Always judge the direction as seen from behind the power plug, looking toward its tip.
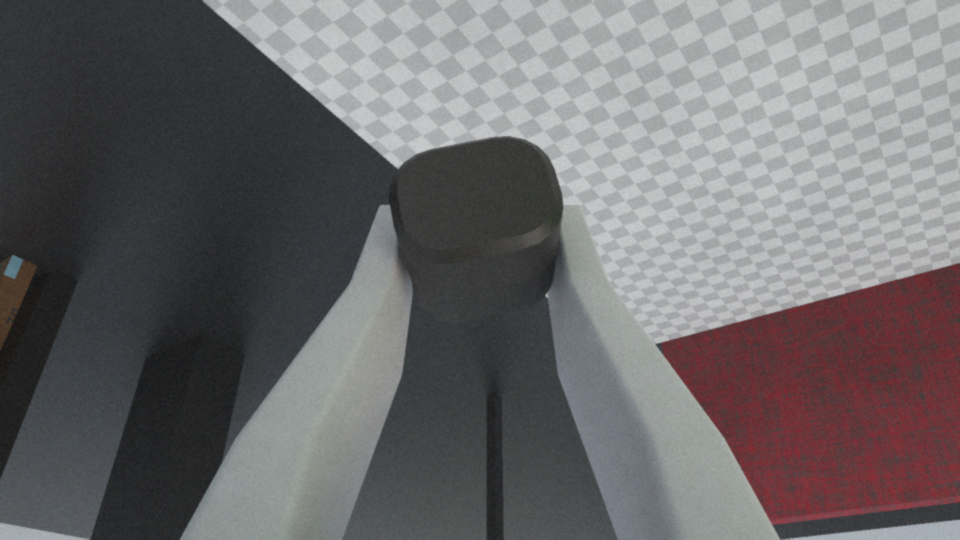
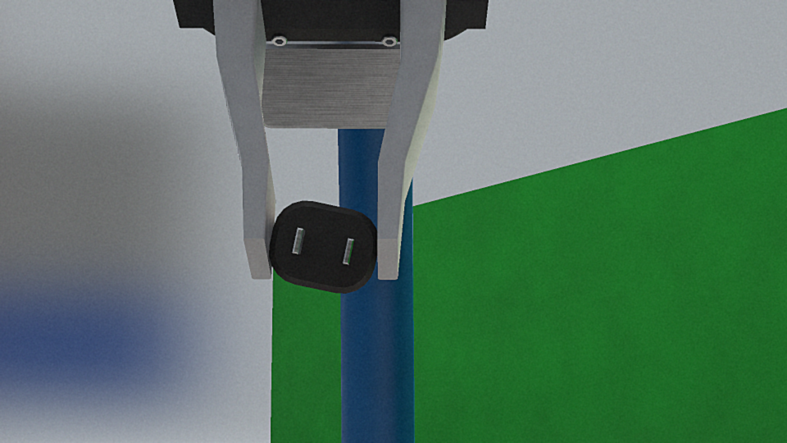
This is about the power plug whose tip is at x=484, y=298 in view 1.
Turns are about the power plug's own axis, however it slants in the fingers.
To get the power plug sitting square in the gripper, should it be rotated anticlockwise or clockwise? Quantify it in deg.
Clockwise, 12°

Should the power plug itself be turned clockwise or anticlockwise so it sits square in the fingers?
Clockwise
